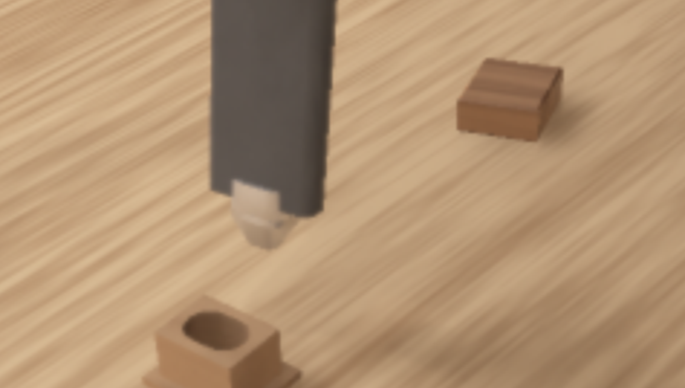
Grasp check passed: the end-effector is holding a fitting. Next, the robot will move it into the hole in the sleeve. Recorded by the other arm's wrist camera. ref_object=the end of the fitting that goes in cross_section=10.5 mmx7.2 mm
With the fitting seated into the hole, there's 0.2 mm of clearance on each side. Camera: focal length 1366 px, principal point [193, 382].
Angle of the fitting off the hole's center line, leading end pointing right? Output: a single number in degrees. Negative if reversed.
-6
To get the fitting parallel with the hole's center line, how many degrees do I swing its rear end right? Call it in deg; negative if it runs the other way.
-6
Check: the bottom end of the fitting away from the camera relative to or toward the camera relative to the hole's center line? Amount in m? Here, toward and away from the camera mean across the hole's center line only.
Away, 0.009 m
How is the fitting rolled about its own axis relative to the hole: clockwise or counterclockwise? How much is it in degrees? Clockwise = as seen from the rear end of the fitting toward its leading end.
Counterclockwise, 8°
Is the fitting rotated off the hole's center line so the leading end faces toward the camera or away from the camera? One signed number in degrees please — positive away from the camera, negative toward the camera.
-7
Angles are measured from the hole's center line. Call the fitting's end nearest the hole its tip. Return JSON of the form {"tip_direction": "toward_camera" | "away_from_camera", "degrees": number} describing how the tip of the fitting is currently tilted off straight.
{"tip_direction": "toward_camera", "degrees": 7}
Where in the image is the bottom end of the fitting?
[263, 242]
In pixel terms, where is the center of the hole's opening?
[216, 330]
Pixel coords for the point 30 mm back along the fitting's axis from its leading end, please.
[271, 45]
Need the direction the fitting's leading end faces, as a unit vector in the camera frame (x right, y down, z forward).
[-0.01, 0.83, 0.55]
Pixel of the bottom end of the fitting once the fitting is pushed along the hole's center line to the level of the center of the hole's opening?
[267, 288]
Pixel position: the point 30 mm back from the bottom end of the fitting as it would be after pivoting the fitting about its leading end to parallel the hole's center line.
[249, 57]
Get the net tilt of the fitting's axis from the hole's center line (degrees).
9°
